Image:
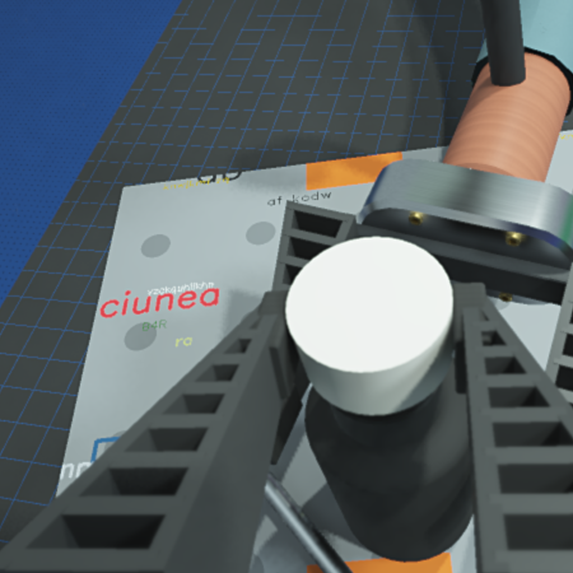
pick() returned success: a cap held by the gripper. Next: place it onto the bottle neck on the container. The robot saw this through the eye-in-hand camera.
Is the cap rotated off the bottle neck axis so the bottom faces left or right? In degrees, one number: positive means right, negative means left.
0
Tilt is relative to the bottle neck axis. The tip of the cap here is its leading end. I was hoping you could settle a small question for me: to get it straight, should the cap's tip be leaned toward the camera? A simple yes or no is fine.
No
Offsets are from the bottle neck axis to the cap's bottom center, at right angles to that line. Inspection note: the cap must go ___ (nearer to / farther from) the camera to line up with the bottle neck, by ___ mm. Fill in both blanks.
Farther from, 3 mm
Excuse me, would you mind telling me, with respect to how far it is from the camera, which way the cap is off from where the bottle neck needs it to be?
Too near the camera
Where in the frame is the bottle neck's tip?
(381, 367)
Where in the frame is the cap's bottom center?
(377, 347)
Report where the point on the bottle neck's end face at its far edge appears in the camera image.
(371, 320)
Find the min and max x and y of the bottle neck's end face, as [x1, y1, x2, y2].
[324, 318, 439, 421]
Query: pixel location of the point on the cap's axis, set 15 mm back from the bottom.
(370, 312)
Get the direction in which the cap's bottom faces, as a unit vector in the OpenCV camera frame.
[0.11, 0.60, 0.79]
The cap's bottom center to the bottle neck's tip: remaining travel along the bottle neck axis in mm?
15 mm
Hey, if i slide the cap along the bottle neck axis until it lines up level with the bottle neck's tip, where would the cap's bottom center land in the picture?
(383, 375)
